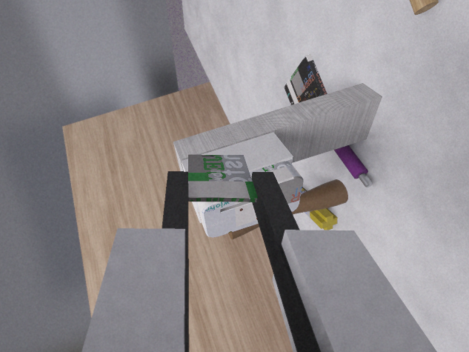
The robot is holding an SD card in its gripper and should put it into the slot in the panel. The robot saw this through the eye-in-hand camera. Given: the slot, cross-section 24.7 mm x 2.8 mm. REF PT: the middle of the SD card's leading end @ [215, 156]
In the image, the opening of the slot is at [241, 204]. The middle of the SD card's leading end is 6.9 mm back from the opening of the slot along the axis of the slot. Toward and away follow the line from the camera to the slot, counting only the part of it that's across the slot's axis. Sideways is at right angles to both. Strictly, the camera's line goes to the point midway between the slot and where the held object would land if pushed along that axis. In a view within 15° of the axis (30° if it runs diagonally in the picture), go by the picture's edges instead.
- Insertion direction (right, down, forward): [-0.25, -0.70, 0.67]
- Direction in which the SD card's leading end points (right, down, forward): [0.02, -0.57, 0.82]
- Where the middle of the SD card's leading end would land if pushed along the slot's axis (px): [210, 147]
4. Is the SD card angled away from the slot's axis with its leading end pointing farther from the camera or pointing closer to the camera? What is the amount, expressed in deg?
Farther, 17°
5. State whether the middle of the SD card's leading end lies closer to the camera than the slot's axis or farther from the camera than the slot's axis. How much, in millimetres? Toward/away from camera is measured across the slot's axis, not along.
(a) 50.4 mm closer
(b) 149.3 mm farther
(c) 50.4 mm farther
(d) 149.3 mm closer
a
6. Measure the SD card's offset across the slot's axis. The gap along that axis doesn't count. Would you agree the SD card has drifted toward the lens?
Yes
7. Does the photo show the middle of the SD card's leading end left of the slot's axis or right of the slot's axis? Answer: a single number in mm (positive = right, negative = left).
0.0
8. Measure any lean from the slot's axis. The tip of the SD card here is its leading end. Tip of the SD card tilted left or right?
Right
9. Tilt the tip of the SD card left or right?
Left
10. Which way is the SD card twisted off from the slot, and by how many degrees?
Clockwise, 12°
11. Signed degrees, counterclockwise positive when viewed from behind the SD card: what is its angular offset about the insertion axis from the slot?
-12
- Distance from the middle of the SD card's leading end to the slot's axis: 50.4 mm
